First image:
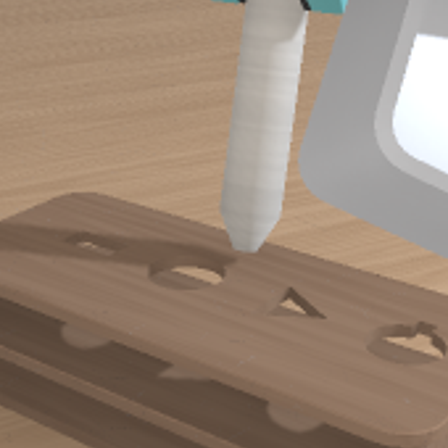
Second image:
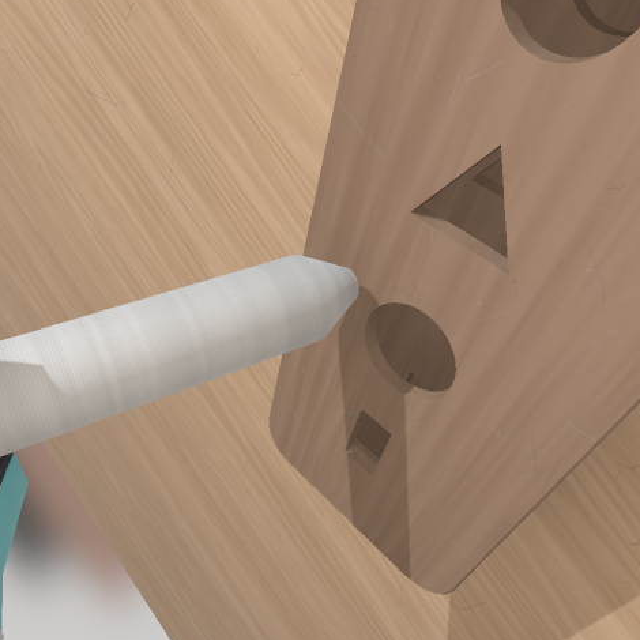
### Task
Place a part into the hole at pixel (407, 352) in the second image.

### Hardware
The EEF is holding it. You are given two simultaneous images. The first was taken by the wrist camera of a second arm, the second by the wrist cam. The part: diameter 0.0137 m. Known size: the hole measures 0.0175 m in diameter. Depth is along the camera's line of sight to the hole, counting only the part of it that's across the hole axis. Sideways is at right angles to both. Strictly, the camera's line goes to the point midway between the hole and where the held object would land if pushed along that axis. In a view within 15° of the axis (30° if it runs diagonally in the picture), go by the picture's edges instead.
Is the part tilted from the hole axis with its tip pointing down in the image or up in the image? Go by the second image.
down

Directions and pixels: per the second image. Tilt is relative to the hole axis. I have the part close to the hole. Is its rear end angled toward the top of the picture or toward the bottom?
Top

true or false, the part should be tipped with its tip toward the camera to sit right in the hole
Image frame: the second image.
false

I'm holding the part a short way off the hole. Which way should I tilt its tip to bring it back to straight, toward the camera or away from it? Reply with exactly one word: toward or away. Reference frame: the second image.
away

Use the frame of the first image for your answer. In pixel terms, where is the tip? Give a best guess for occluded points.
[245, 249]

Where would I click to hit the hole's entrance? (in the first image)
[186, 272]

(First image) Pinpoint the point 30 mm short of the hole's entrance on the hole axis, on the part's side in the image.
[186, 143]

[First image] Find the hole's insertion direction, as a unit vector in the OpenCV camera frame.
[-0.01, 0.94, 0.33]

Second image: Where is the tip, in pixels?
[348, 284]

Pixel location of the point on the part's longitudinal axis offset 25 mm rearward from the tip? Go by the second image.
[204, 331]

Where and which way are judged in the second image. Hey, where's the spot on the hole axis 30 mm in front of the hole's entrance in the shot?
[273, 451]

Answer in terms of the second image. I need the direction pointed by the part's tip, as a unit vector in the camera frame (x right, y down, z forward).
[0.87, -0.32, 0.36]

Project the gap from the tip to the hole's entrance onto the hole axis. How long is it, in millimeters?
3 mm

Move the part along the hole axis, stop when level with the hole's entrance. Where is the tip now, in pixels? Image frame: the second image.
[361, 276]

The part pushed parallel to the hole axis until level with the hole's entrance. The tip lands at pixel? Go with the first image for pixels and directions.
[244, 262]
